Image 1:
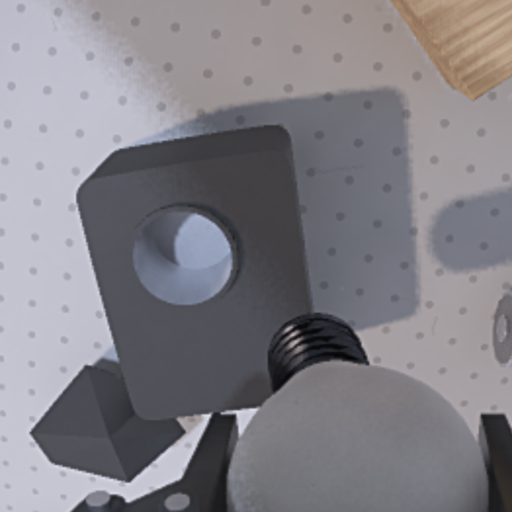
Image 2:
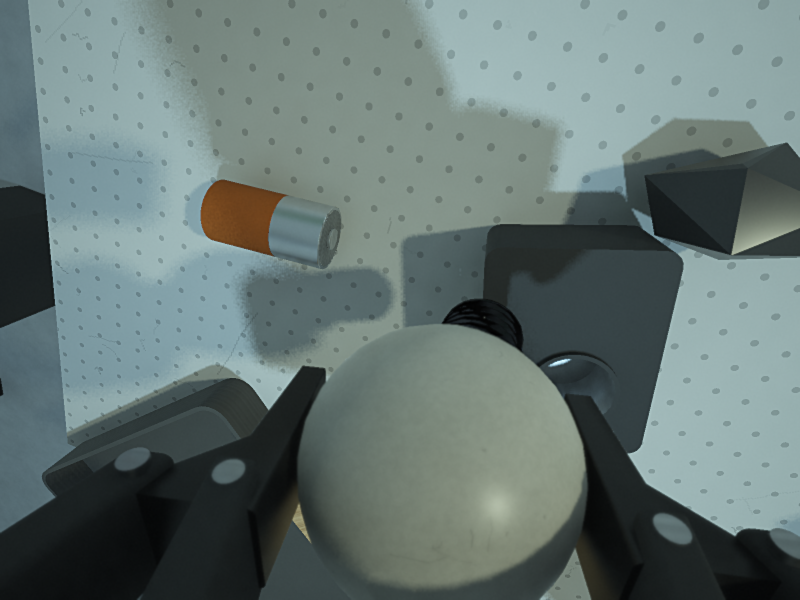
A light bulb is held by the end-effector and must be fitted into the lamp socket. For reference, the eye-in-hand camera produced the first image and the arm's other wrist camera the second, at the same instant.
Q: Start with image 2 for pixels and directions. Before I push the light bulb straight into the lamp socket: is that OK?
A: No. Swing the light bulb's rear end 6 degrees right and 3 degrees away from the camera, pivoting on its leading end. Move the light bulb 26.5 mm right and 32.6 mm away from the camera. Then guide it straight in.
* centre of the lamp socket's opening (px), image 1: (182, 259)
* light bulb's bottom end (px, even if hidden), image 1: (313, 353)
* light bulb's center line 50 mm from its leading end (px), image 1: (350, 471)
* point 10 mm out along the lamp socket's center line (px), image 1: (177, 274)
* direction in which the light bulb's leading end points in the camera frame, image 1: [-0.22, -0.49, 0.84]
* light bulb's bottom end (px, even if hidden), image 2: (481, 334)
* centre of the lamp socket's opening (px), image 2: (572, 392)
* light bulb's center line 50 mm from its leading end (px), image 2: (446, 435)
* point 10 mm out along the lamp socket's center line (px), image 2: (577, 410)
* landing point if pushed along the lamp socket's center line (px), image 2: (483, 317)
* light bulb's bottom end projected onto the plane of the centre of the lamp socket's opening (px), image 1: (312, 331)
